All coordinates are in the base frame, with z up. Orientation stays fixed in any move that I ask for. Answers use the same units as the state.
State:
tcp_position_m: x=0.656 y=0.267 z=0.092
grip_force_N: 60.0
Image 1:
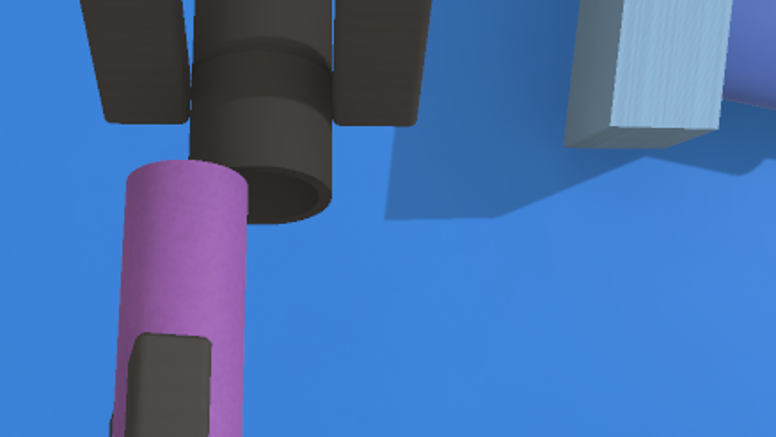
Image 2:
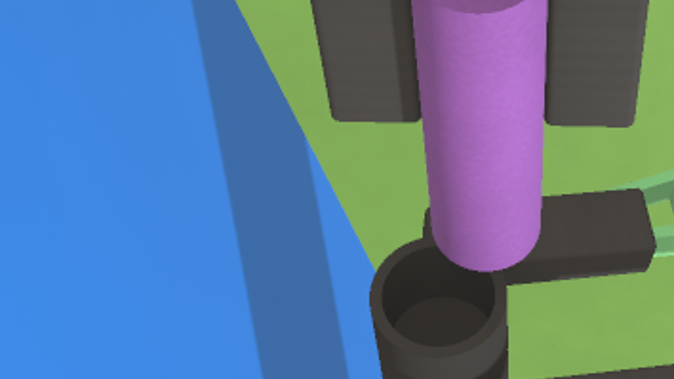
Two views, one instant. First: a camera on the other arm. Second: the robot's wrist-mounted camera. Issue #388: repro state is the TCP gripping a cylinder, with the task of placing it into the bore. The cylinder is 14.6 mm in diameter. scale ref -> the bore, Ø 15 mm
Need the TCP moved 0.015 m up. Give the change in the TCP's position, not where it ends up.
x=0.000 y=0.000 z=0.015
